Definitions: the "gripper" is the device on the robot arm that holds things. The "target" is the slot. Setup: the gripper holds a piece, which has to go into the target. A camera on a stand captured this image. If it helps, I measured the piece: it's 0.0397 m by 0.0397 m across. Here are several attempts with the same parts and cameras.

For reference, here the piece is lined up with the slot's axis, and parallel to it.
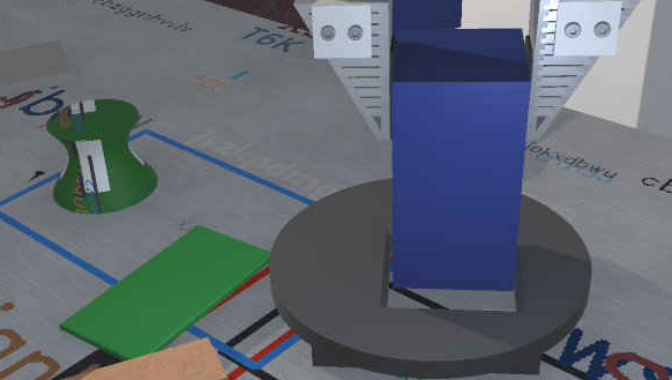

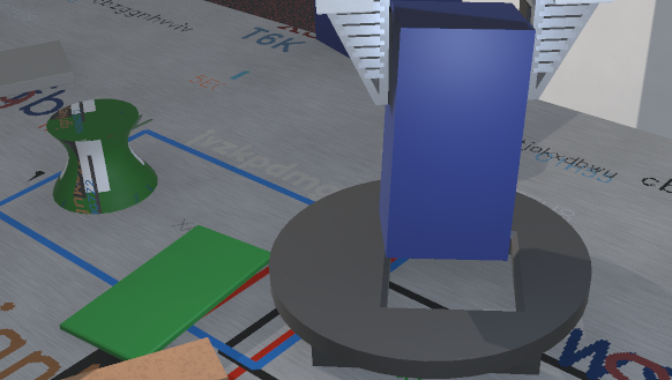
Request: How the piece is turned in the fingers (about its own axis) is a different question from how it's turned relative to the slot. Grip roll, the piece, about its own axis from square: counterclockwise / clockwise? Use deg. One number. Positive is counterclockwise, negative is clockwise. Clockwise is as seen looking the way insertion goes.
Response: 0

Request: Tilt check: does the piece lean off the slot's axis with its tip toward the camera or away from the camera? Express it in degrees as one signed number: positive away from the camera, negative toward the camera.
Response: -10

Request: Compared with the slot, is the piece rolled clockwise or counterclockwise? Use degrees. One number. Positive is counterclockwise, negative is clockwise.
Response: 6

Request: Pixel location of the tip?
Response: (439, 234)

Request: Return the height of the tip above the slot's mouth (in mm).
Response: 14.0 mm
